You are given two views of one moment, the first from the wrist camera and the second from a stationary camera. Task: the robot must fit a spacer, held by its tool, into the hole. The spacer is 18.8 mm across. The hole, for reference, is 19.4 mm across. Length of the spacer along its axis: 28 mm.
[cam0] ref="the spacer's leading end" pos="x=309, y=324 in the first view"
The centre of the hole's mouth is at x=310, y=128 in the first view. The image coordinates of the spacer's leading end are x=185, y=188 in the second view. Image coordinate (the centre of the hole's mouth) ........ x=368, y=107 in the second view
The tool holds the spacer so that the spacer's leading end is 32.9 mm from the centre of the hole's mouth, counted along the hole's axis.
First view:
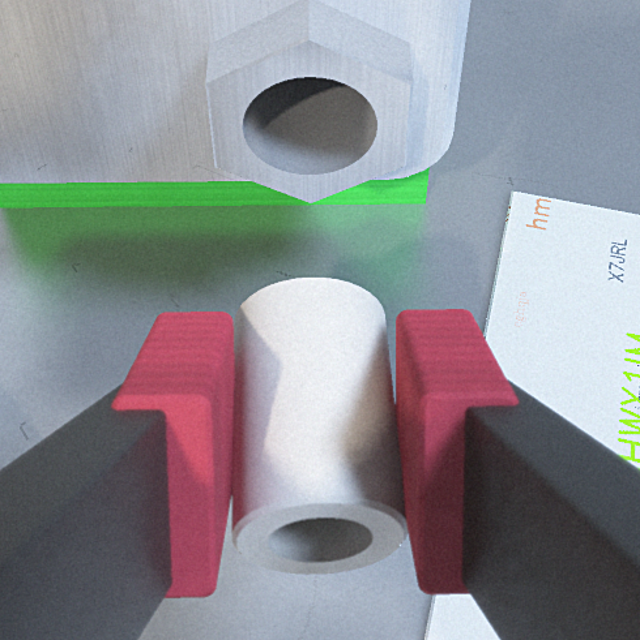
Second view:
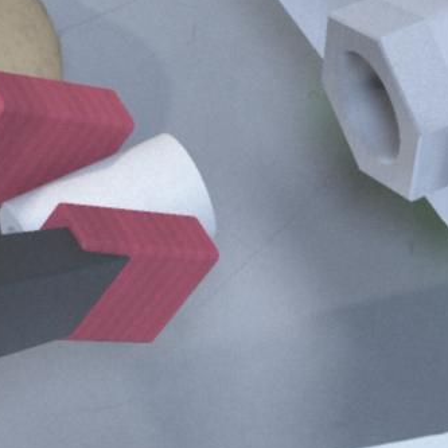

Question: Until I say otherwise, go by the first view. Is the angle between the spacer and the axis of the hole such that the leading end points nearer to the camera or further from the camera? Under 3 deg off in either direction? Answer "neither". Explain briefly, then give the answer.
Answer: If it were straight, the spacer would be seen about 55° from end-on
It's seen about 55° from end-on
Its tail end leans 55 - 55 = 0°
So: neither
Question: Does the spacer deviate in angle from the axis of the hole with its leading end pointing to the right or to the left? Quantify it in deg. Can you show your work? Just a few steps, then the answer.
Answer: Leading end at x=309, y=324
20 mm back along its center line: x=317, y=471
If it were straight, that would be at x=310, y=471
The difference has a component of 6.4 px to the right
At about 9.01 px/mm, that's 6.4 / 9.01 = 0.7 mm
Its tail end leans asin(0.7 / 20) = 2° that way, so its leading end points to the left
So: left, 2 deg
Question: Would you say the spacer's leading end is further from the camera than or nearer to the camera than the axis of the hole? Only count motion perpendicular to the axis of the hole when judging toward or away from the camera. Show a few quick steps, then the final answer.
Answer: The first view: leading end at x=309, y=324, hole at x=310, y=128
The second view: leading end at x=185, y=188, hole at x=368, y=107
Let g be the gap along the axis, d the offset away from the first view's camera, and s the offset to the right in the first view
s ≈ -0.2 mm
In the first view it looks 24.2 mm out along the axis: 0.69 g + 0.72 d = 24.2
In the second view it looks 31.1 mm out along the axis: 0.92 g + 0.32 d - 0.21 s = 31.1
Solving: g = 33.1 mm, d = 1.9 mm
So: further
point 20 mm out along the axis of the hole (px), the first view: x=310, y=233
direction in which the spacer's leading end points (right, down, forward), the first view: [-0.05, -0.74, 0.67]
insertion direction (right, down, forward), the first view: [-0.01, -0.74, 0.67]
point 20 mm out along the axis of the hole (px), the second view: x=258, y=152
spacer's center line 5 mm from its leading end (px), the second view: x=157, y=201
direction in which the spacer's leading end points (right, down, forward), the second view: [0.87, -0.39, 0.32]
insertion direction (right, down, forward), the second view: [0.88, -0.36, 0.30]
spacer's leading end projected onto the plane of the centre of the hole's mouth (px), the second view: x=366, y=115
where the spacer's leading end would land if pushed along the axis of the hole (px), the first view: x=308, y=138
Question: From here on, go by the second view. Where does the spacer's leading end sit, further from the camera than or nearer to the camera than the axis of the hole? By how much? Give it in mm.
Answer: further, 1.9 mm
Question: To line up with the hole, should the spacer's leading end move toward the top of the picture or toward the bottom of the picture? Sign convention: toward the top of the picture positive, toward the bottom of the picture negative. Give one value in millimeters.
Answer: 1.0
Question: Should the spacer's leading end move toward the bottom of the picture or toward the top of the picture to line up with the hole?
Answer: up
